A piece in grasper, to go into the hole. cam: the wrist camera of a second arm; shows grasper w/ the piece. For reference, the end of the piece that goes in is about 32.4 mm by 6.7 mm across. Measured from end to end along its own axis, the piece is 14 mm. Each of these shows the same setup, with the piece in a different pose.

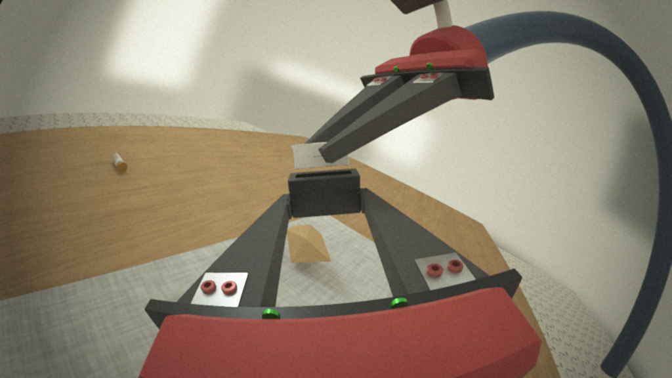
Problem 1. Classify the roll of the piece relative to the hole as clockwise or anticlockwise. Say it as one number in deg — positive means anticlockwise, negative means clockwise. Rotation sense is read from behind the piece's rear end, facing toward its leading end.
-2
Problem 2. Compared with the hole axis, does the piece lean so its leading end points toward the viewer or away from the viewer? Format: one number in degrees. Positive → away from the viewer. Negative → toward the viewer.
-10
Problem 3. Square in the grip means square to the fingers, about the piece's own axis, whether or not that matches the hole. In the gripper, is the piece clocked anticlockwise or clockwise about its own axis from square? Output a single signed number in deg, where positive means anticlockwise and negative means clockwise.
-29
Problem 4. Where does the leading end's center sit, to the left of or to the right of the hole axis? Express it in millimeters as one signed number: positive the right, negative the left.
-0.6
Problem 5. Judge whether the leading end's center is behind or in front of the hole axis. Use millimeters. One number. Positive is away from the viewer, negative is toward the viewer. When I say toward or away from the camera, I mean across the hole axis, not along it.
6.0
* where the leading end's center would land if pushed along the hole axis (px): (322, 171)

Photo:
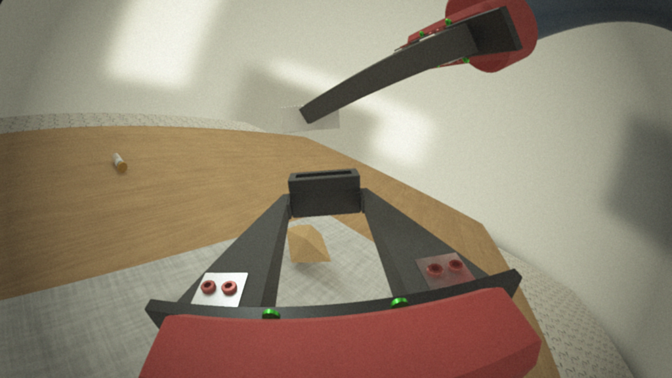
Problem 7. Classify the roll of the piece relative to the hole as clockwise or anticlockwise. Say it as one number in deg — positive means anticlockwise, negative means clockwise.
4
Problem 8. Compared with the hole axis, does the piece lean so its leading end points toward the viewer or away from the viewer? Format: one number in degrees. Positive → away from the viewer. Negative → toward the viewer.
0
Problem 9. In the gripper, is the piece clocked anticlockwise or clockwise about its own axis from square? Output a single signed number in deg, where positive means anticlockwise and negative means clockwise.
0
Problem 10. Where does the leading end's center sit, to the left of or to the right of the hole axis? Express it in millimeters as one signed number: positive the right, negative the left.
-5.1
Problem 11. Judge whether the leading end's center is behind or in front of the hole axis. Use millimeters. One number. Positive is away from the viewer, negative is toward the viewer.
2.9
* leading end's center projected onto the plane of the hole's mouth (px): (314, 173)

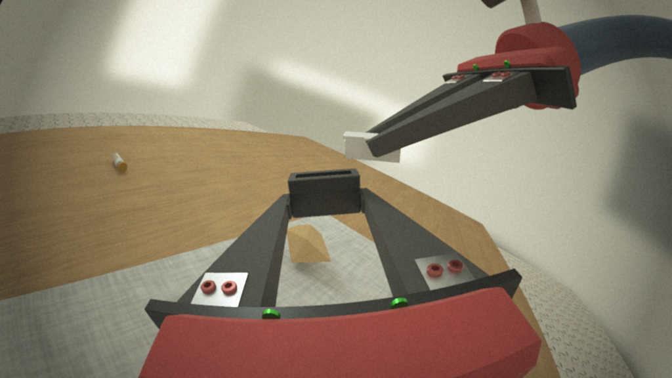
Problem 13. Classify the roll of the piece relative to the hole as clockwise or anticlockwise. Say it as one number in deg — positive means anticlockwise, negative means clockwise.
-19
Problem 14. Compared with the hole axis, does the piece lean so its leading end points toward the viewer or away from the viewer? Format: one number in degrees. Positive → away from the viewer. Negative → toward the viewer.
13
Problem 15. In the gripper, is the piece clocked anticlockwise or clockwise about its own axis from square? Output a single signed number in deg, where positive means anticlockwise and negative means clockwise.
-19
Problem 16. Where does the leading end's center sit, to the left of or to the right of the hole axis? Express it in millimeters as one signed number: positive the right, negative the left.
29.4
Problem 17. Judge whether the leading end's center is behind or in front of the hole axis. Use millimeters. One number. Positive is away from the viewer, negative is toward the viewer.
4.0
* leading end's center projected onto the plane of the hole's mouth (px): (372, 170)

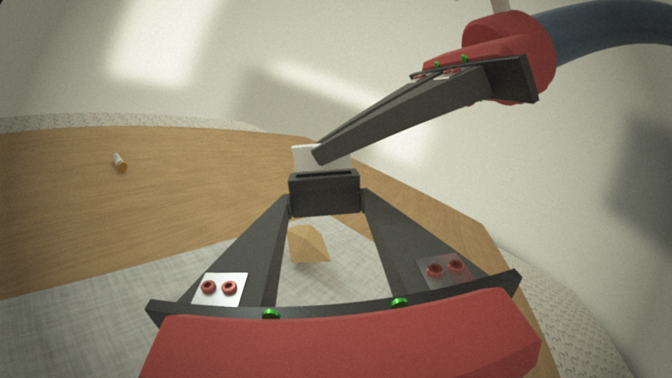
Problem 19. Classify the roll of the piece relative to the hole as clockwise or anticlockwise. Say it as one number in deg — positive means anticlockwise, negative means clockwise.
0
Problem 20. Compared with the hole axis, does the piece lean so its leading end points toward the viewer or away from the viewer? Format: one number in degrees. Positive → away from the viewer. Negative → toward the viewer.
0
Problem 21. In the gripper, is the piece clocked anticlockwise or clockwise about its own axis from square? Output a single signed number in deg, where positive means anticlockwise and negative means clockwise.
0
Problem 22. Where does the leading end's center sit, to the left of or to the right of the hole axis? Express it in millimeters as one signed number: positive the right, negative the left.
0.0
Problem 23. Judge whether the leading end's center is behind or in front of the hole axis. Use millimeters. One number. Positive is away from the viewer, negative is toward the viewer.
0.0
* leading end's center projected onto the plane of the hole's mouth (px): (323, 174)

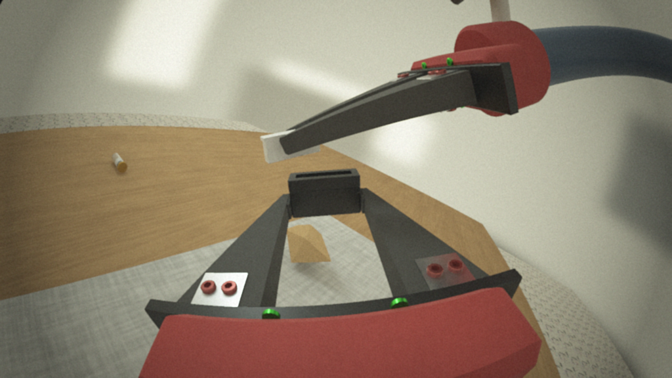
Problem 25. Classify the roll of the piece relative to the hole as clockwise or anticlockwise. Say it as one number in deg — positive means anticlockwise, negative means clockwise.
29
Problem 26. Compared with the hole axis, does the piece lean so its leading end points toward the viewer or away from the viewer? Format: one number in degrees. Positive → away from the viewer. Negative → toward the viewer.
4
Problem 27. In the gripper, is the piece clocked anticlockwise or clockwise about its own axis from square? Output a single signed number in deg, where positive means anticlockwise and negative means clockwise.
29
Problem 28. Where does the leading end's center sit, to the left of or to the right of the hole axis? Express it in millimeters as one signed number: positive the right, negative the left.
-16.5
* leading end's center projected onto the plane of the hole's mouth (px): (295, 176)

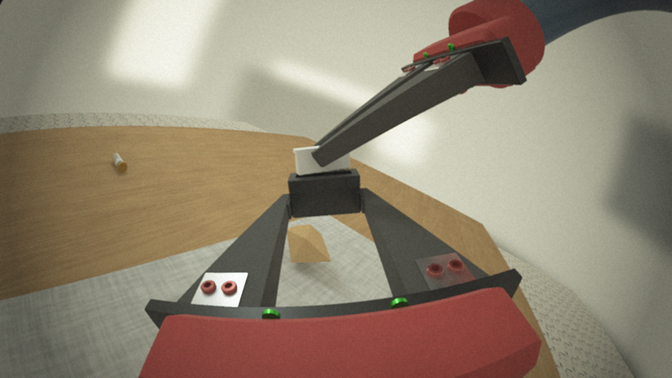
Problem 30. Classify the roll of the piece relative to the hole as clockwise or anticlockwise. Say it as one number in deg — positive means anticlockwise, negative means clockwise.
20
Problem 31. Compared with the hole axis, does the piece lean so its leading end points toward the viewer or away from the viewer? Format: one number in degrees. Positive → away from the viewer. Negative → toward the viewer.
-4
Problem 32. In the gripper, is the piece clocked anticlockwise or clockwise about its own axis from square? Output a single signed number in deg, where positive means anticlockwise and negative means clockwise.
20
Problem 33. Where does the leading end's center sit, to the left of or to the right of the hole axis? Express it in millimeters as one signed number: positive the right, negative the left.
0.3
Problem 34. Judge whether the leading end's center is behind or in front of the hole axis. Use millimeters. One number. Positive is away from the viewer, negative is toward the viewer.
2.7
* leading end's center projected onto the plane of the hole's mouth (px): (323, 172)

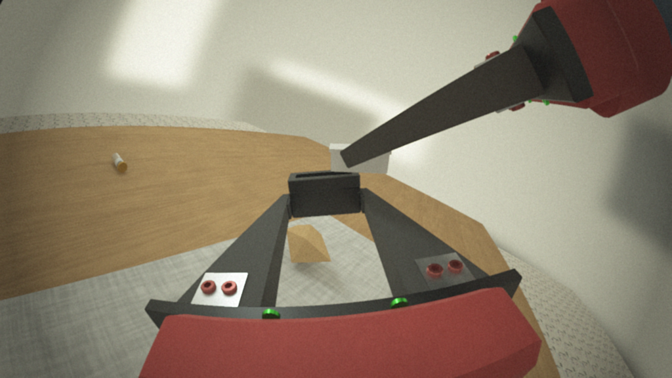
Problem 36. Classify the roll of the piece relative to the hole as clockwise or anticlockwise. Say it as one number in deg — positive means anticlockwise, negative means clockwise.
-8
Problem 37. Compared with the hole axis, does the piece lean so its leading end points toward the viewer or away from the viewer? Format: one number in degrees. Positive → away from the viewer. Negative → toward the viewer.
14
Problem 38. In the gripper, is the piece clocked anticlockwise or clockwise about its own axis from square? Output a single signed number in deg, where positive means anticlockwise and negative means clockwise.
30
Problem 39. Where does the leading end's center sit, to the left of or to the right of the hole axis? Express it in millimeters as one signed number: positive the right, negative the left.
20.9
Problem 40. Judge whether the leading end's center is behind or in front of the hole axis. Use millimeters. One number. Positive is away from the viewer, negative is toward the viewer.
-1.7
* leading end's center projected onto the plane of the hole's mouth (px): (359, 173)

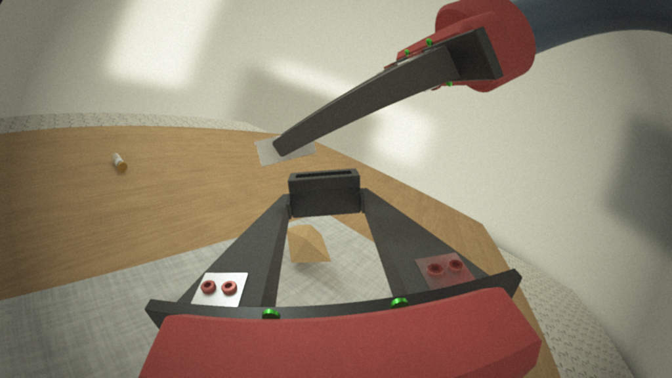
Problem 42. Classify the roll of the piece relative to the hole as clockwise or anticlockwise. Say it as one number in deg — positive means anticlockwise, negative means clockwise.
18
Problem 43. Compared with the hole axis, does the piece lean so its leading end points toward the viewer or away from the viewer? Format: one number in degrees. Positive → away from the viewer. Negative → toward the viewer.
-7
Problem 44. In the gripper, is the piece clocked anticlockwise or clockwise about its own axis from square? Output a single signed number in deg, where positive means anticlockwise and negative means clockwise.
19
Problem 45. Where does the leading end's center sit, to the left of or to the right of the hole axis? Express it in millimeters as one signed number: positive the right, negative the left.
-19.4
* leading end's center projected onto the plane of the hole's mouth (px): (290, 176)
